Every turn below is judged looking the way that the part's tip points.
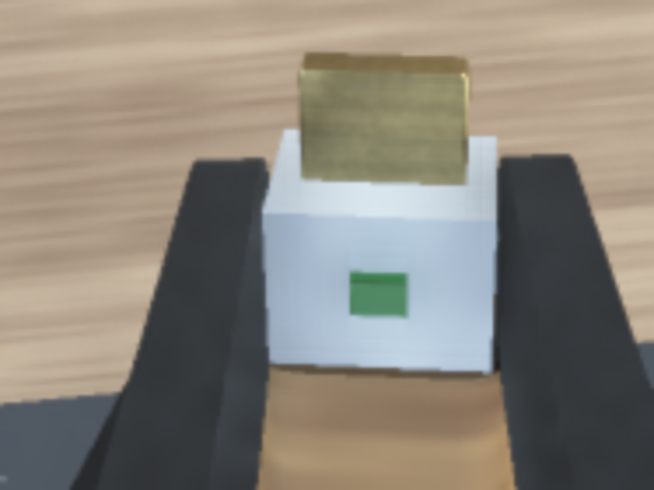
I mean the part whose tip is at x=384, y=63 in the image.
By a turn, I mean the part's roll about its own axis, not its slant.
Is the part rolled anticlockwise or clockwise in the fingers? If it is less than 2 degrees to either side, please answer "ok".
Anticlockwise
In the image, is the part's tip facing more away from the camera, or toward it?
Toward
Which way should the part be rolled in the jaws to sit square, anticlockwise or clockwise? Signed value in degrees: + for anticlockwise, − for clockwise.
-4.9
